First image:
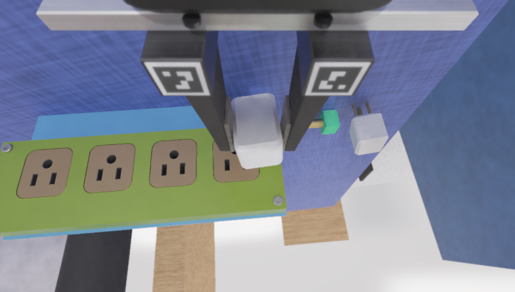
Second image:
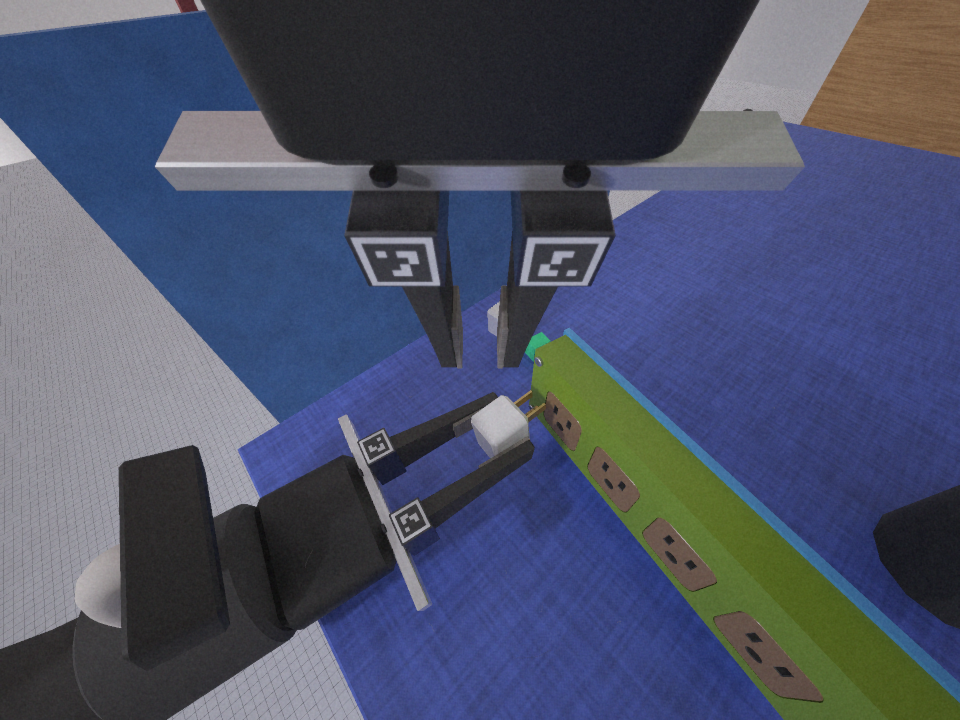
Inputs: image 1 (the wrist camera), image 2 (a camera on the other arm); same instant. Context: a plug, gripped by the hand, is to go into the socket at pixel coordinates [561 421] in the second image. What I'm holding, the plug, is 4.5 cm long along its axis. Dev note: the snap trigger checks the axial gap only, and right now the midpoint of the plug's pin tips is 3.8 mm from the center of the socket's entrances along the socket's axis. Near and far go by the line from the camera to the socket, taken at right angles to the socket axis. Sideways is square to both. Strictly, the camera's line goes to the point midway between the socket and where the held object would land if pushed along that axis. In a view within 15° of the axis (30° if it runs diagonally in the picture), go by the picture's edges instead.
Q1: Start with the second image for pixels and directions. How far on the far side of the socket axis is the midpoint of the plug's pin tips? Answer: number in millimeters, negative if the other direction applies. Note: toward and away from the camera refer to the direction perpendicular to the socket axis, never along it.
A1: +7
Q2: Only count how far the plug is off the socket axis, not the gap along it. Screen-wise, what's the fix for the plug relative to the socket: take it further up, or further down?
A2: Take it further down on the screen.
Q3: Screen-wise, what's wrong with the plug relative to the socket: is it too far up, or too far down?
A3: It's too far up on the screen.
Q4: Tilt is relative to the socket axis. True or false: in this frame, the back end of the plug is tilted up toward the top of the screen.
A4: False
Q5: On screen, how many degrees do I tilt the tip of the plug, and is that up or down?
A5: 7.3°, down
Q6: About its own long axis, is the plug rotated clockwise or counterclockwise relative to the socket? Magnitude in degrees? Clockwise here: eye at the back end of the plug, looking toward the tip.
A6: counterclockwise, 1.9°
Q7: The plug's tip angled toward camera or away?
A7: toward
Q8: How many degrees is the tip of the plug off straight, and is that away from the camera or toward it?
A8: 3.3°, toward the camera
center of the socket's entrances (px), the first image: [235, 157]
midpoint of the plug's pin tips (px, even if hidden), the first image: [261, 154]
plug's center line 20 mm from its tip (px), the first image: [258, 140]
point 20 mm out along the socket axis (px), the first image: [233, 147]
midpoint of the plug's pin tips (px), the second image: [538, 403]
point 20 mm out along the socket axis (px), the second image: [535, 436]
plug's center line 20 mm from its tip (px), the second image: [515, 421]
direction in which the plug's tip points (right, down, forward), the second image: [0.80, -0.53, 0.27]
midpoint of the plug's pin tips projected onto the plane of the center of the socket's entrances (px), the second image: [543, 400]
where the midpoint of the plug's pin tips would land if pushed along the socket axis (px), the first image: [261, 156]
